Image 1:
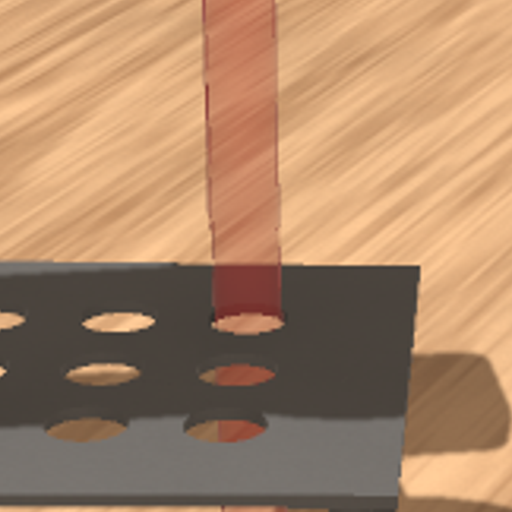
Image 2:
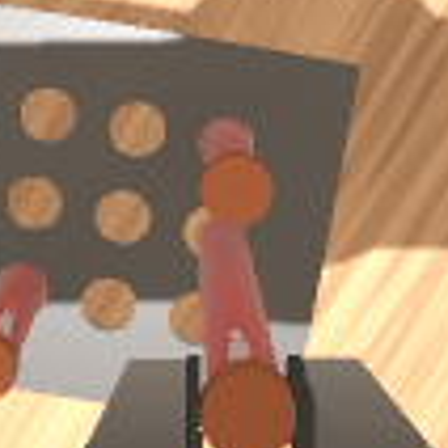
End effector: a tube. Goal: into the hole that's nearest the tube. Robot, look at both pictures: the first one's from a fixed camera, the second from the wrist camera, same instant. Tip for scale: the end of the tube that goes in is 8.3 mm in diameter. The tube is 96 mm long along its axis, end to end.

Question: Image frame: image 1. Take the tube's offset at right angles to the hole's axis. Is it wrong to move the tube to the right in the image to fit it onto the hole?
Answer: Yes
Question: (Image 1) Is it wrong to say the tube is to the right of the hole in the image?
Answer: No
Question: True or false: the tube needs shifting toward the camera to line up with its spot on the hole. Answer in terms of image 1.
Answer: True
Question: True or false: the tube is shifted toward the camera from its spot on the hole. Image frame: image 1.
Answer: False
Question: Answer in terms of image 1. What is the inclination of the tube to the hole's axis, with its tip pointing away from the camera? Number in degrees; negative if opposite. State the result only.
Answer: 0
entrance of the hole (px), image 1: [237, 369]
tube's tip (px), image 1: [243, 230]
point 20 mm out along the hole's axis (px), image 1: [232, 215]
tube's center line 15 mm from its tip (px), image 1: [241, 112]
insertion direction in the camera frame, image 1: [-0.06, 0.91, 0.40]
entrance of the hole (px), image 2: [211, 232]
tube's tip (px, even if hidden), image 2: [221, 240]
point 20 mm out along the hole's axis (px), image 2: [213, 254]
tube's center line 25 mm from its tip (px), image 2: [226, 271]
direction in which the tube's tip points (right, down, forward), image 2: [0.00, -0.28, 0.96]
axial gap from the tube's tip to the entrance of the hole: 17.2 mm
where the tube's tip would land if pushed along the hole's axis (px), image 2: [219, 222]
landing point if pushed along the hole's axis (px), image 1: [247, 362]
